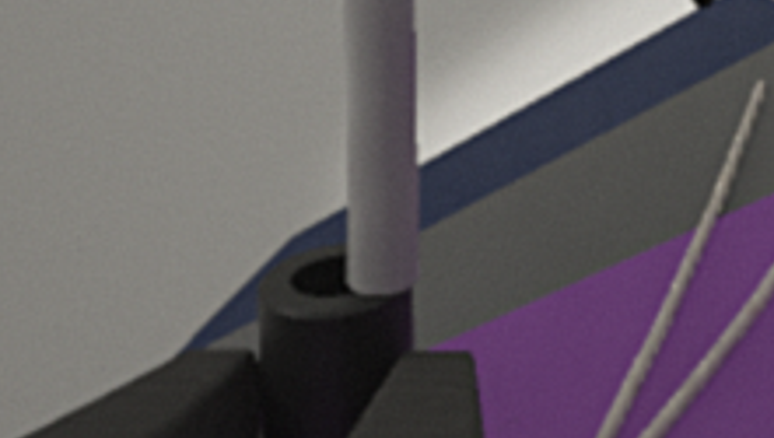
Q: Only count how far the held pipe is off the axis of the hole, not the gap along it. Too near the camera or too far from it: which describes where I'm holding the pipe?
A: Too near the camera.

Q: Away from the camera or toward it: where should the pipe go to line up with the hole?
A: Away from it

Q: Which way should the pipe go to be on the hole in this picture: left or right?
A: left
